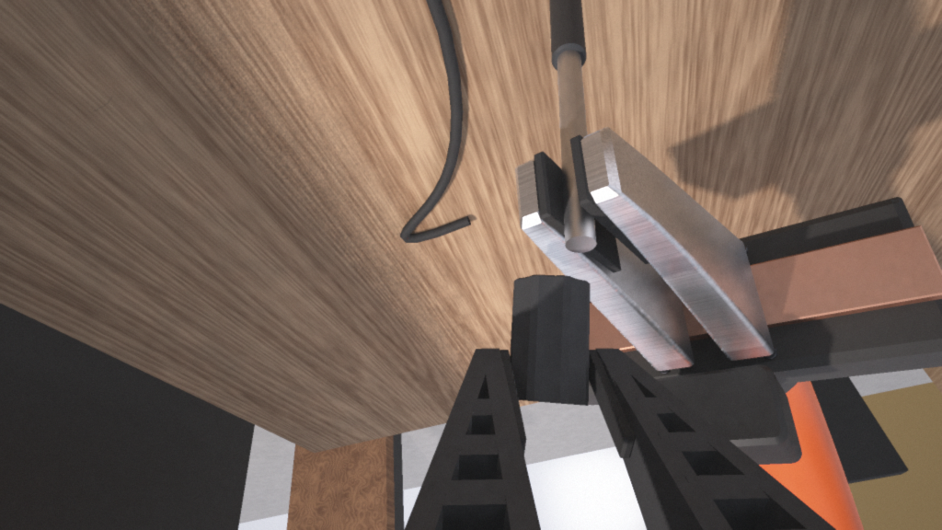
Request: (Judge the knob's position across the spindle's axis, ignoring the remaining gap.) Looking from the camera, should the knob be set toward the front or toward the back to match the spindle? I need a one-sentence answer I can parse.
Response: It should be set toward the front.

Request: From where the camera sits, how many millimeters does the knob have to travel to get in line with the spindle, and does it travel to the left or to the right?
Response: 5.8 mm, to the right

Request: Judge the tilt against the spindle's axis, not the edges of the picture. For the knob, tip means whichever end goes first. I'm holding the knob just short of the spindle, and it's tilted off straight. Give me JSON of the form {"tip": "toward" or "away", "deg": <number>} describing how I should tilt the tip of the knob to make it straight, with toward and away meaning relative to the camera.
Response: {"tip": "away", "deg": 16}

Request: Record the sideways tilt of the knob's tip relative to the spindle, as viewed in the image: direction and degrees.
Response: Right, 4°
